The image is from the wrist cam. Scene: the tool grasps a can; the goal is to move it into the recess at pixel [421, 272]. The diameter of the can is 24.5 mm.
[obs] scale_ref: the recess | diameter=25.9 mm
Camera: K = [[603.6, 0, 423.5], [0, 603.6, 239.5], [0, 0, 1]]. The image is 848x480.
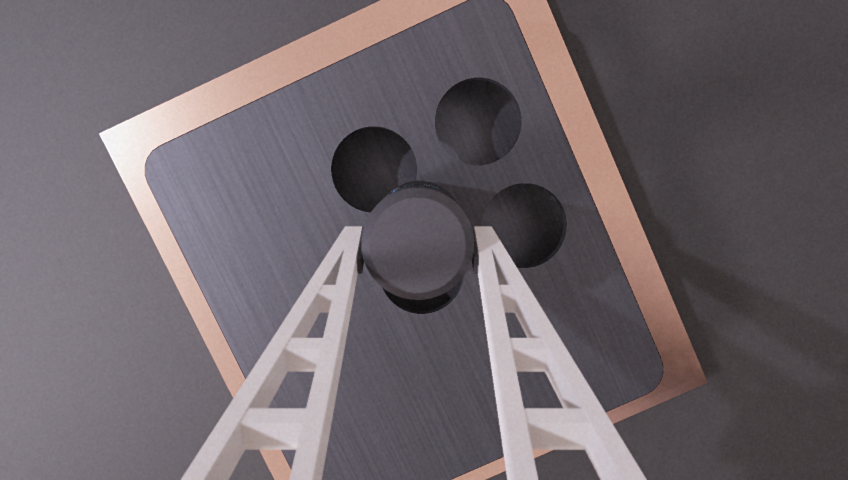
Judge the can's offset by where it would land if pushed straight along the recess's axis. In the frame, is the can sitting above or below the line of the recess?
Above
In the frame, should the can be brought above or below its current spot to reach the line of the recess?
Below
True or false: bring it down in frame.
True
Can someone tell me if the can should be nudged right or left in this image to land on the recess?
It should be nudged right.
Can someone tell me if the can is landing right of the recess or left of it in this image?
It's landing left of it.
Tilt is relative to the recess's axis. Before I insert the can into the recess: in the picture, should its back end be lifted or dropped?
Lifted
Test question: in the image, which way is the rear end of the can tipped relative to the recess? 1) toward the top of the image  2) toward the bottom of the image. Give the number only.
2
